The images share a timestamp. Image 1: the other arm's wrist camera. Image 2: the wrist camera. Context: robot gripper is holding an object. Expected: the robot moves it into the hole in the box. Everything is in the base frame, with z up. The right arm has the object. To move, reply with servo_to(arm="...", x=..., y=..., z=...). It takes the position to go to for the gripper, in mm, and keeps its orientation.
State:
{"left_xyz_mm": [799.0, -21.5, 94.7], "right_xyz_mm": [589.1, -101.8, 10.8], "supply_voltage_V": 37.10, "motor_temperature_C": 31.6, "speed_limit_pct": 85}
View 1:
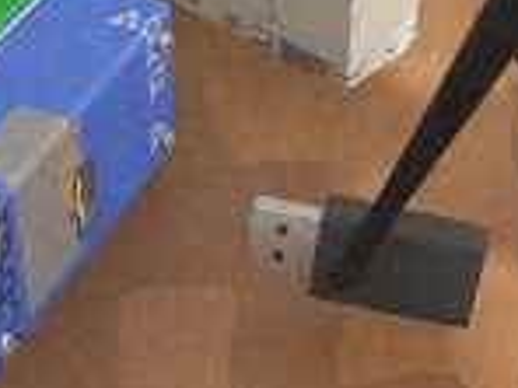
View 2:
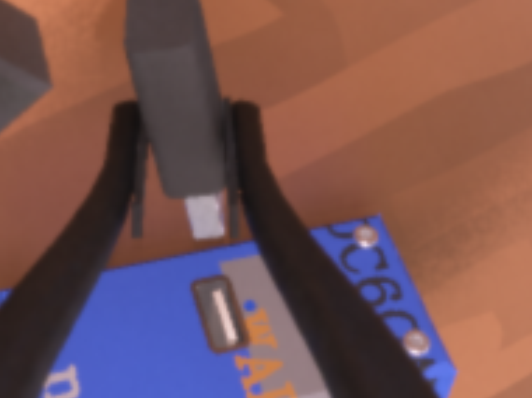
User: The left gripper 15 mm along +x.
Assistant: servo_to(arm="left", x=814.0, y=-21.5, z=94.7)

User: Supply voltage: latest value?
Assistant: 37.10 V
